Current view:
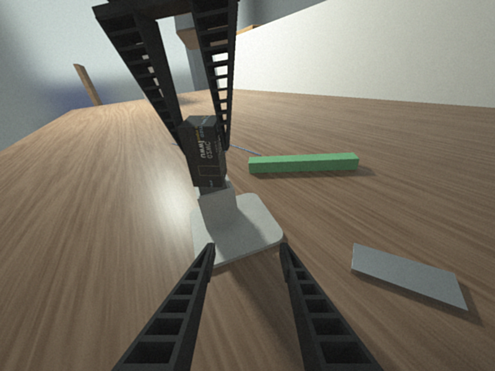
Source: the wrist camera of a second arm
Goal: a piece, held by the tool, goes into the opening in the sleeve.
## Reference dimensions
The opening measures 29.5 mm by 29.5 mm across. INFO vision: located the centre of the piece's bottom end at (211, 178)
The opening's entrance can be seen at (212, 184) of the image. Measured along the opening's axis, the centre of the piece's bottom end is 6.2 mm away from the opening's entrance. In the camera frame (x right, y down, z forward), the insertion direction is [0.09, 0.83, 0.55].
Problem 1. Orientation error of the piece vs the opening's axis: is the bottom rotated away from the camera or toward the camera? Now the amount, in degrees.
5 degrees away
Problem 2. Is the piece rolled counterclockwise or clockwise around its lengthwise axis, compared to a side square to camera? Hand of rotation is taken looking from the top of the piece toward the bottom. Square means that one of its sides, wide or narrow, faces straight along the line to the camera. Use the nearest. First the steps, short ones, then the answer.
Across its bottom, its midline runs from (198, 178) to (224, 179)
Square to the camera, that would run from (197, 181) to (224, 176)
So it's rolled about 19° clockwise
=> Clockwise
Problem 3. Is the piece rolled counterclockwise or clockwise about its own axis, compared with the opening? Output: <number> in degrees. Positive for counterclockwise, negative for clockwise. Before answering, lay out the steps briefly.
Across its bottom, its midline runs from (198, 178) to (224, 179)
Matched to the opening, that would run from (197, 181) to (224, 175)
So it's rolled about 24° clockwise
=> -24
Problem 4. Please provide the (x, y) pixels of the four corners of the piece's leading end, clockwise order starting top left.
(201, 171), (226, 171), (222, 187), (194, 186)
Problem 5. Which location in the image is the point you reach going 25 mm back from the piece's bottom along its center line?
(207, 157)
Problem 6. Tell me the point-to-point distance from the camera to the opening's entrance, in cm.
18.9 cm
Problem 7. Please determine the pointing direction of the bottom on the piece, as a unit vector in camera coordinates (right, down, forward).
[0.03, 0.79, 0.61]
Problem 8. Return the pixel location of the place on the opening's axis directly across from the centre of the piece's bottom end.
(211, 179)
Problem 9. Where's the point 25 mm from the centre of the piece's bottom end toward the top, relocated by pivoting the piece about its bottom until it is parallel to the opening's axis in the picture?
(206, 156)
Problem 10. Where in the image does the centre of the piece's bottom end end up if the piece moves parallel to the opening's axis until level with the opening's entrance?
(212, 183)
